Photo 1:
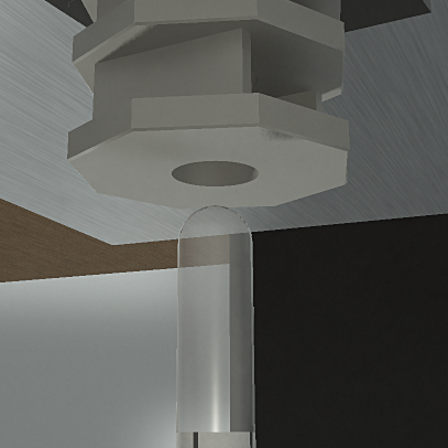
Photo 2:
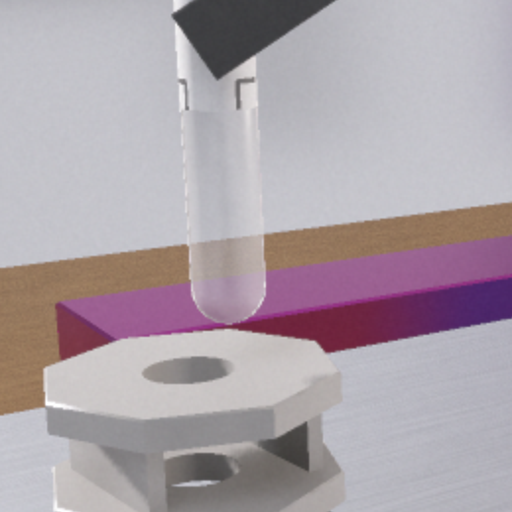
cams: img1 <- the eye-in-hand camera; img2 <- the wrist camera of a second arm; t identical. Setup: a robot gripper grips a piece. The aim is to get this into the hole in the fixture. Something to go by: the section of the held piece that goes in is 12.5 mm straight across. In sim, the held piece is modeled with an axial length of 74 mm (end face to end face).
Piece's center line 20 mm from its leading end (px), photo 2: (224, 206)
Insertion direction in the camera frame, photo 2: [0.01, 0.97, 0.23]
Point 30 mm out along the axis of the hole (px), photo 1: (215, 343)
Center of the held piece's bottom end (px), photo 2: (230, 321)
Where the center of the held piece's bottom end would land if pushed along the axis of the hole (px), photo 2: (232, 367)
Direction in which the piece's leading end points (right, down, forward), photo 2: [0.01, 0.97, 0.23]
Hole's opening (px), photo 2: (189, 370)
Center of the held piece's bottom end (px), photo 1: (215, 207)
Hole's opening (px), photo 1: (215, 174)
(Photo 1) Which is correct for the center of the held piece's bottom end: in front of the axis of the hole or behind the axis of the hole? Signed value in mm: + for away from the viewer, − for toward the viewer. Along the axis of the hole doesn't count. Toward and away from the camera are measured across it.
-7.4
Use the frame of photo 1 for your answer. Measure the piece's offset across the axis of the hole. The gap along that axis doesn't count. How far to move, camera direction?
7.4 mm away from the camera.
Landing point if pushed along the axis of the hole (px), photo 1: (215, 161)
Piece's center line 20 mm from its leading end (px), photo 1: (215, 326)
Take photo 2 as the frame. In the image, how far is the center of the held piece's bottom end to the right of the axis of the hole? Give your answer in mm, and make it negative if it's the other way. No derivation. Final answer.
+7.4
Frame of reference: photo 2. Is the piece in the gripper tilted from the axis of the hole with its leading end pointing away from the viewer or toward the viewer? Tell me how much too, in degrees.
0.1 deg away
